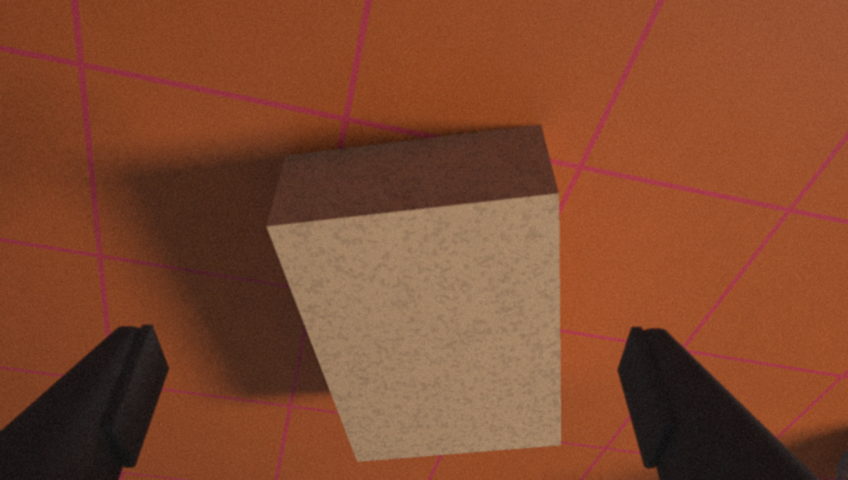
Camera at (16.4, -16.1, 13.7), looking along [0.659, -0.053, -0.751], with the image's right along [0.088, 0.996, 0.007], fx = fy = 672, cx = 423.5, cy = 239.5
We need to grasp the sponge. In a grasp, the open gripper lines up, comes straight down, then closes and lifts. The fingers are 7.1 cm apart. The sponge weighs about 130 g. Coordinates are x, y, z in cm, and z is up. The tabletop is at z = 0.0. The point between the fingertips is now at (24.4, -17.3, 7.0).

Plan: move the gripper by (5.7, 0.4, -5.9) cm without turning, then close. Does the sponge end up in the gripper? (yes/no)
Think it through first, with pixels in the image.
Open fingertips: (310, 311) and (567, 312)
Their height above the table: 1.1 cm
Way in: clear.
The fingers overlap it by 1.6 cm from their tips.
Width at the pads: 6.3 cm
Once gripped, the pads press on it about 10° from head-on.
Weight: about 130 g
Center of mass: (437, 315), 0.1 cm horizontally from the middle of where it's gripped
The pads can hold that.
Answer: yes
